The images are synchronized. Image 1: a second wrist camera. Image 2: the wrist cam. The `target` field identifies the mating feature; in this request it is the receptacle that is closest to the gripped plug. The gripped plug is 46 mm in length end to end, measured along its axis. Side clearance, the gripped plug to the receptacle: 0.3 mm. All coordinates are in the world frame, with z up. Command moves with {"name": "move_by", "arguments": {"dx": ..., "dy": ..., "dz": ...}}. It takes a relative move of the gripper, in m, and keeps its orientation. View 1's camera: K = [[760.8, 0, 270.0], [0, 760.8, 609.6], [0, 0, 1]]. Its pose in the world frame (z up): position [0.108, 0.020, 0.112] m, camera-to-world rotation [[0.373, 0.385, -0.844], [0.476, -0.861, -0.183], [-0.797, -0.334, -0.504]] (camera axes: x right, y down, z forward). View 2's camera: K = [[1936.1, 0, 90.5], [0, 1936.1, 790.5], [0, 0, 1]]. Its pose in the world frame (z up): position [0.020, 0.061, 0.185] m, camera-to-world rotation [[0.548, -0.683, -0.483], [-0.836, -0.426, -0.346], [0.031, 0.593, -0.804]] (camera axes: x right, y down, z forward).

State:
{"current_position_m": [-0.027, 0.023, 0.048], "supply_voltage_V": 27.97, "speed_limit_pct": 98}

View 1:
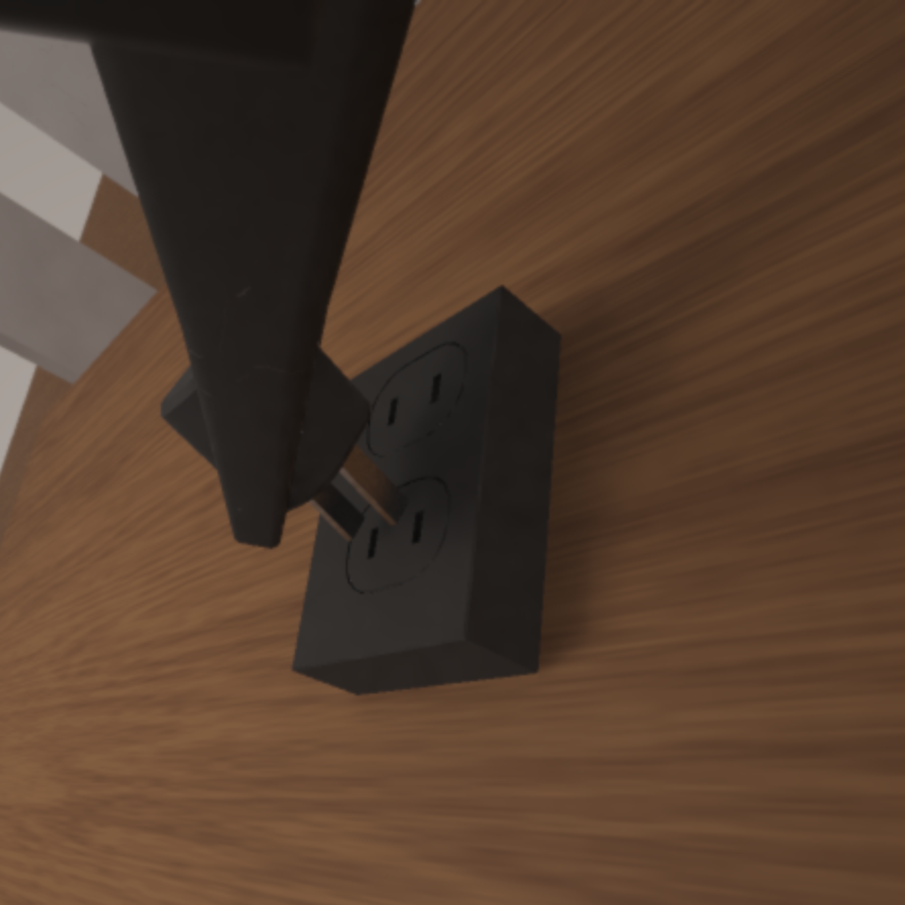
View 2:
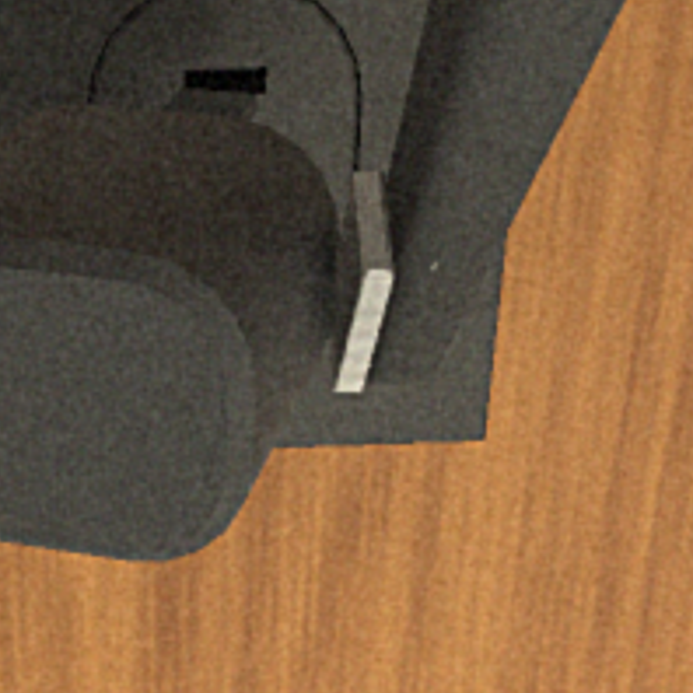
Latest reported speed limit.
98%
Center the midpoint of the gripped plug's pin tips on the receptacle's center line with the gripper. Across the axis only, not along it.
{"name": "move_by", "arguments": {"dx": 0.000, "dy": -0.001, "dz": 0.000}}
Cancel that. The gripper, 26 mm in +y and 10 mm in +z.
{"name": "move_by", "arguments": {"dx": 0.000, "dy": 0.026, "dz": 0.010}}
